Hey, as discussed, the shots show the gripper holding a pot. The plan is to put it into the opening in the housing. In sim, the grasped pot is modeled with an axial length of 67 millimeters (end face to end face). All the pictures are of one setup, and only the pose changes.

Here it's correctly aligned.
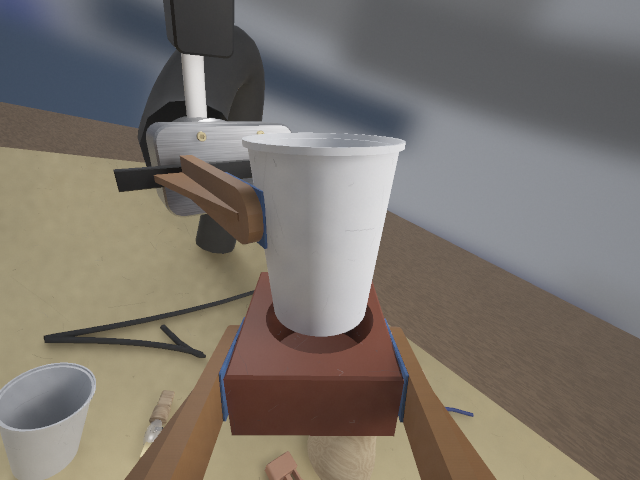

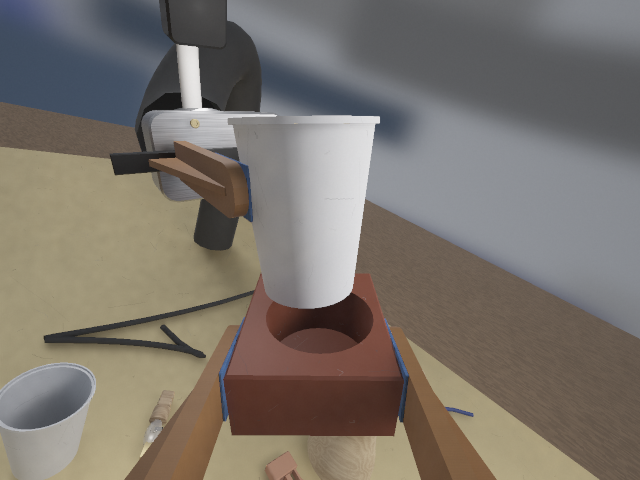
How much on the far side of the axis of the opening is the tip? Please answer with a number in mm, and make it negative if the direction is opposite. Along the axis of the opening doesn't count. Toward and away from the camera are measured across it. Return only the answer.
+7.3

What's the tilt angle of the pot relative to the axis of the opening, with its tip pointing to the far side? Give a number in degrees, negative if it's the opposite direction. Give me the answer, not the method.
-3
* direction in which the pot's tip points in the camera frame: [0.01, 0.93, 0.36]
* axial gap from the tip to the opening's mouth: 10.6 mm

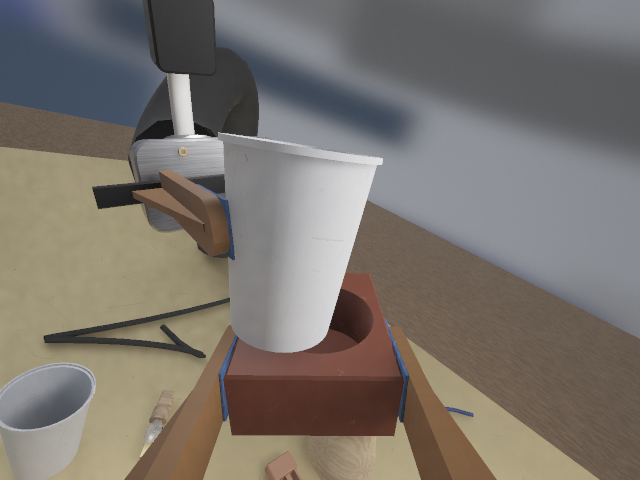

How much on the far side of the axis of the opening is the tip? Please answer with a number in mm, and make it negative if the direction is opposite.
-7.6

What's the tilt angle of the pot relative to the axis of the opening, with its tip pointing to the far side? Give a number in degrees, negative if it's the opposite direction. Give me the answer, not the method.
-5
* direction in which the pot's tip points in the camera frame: [-0.15, 0.94, 0.30]
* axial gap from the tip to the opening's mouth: 3.3 mm

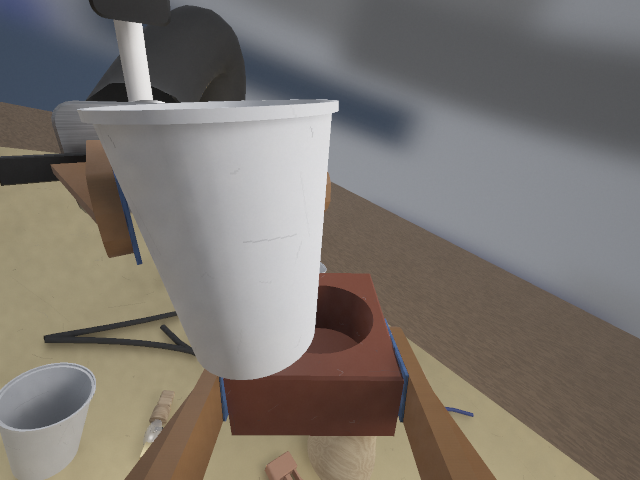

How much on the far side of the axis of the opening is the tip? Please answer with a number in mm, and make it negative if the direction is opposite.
-25.0

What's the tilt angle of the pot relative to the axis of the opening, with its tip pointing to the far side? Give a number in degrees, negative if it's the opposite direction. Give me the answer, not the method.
+3
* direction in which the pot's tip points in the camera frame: [0.02, 0.90, 0.44]
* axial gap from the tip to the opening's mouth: 14.4 mm
